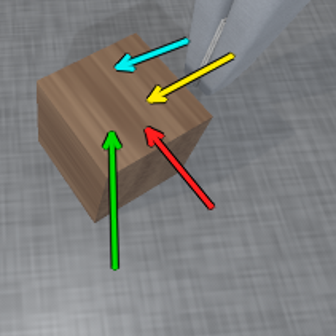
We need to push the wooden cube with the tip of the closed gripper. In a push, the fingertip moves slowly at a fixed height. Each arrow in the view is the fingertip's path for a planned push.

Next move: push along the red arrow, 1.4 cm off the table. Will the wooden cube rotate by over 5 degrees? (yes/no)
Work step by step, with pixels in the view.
The push goes from (211, 206) to (148, 130).
In the view, it goes mostly up.
The center of mass is at (114, 130). Projected to the push's height, it's at (112, 140).
The push's line passes right of the center of mass.
Pushing up, right of the center of mass, turns it counterclockwise.
Answer: yes
